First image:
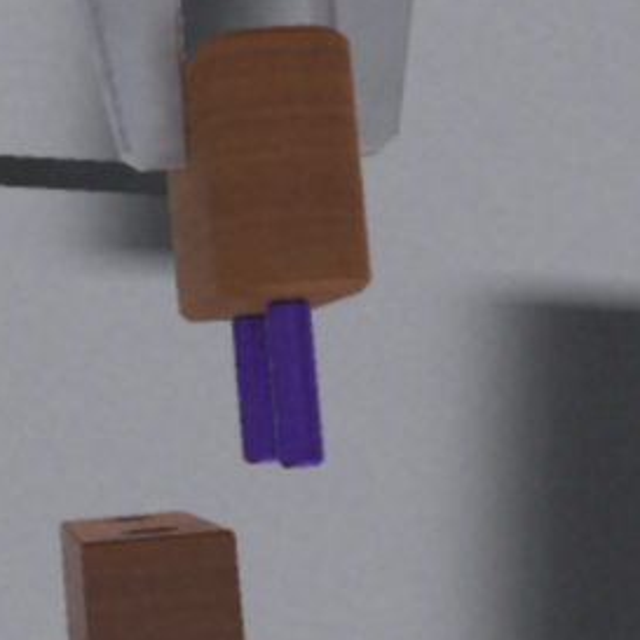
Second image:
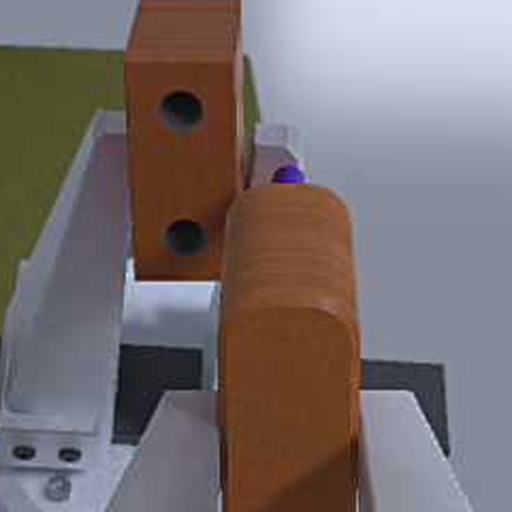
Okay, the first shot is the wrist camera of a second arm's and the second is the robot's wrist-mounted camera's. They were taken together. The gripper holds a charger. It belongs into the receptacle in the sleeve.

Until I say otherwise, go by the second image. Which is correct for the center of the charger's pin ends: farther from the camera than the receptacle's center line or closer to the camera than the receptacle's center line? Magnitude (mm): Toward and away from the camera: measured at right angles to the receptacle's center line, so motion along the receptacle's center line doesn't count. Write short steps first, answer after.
The second image: tip at [288, 242], receptacle at [182, 175]
The first image: tip at [281, 464], receptacle at [138, 524]
Let g be the gap along the axis, d the offset away from the second image's camera, and s the offset to the right in the second image
s ≈ 14.4 mm
In the second image it looks 6.7 mm out along the axis: 0.49 g + 0.87 d - 0.07 s = 6.7
In the first image it looks 4.7 mm out along the axis: 1.0 g - 0.07 d = 4.7
Solving: g = 5.1 mm, d = 6.0 mm
Answer: 6.0 mm farther
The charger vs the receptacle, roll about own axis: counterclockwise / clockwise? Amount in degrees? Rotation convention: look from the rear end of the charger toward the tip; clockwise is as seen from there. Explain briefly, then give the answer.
Across its tip, its midline runs from [272, 242] to [304, 242]
Matched to the receptacle, that would run from [272, 242] to [304, 242]
So it's rolled about 0°
Answer: 0°
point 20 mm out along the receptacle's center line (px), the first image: [122, 329]
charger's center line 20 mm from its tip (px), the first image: [264, 263]
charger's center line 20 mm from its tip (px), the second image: [288, 332]
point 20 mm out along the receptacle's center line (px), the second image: [170, 257]
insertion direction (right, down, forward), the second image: [0.01, -0.40, 0.92]
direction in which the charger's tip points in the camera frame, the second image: [0.01, -0.40, 0.92]
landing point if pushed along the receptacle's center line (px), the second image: [288, 222]
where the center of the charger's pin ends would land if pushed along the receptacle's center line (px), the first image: [286, 516]
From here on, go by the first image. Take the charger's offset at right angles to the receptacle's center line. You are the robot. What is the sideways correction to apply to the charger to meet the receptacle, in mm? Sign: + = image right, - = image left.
-14.8 mm
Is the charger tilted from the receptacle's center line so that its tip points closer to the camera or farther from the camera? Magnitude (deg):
0°
